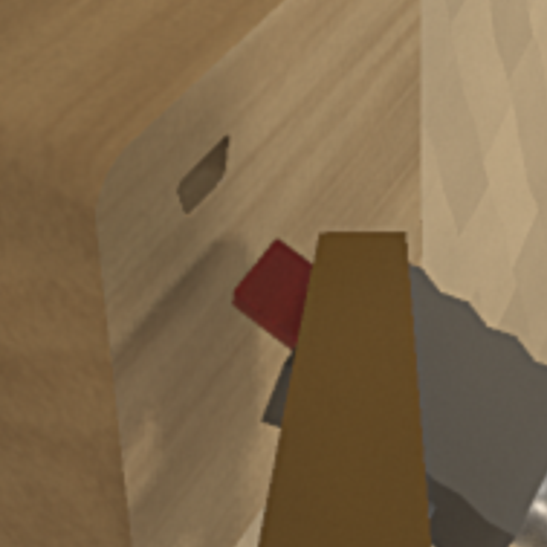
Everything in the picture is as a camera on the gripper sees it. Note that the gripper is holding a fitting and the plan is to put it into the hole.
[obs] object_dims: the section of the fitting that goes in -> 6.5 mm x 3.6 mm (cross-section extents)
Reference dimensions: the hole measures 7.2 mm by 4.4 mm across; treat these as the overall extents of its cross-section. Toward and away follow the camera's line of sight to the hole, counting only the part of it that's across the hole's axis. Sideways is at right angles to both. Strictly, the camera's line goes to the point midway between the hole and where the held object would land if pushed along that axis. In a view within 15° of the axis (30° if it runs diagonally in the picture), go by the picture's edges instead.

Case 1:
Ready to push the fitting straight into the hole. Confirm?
Not yet. Swing the fitting's rear end 11 deg toward the top of the picture and 16 deg to the near side, pivoting on its tip. Roll it 3 deg clockwise, as seen from its rear end. Shift the fitting 5 mm toward the top of the picture and 5 mm to the near side. Then guide it straight in.
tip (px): (251, 273)
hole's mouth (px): (205, 178)
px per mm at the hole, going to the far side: 5.6
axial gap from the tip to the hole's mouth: 6 mm
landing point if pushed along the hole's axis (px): (200, 249)
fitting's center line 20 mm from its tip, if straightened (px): (454, 368)
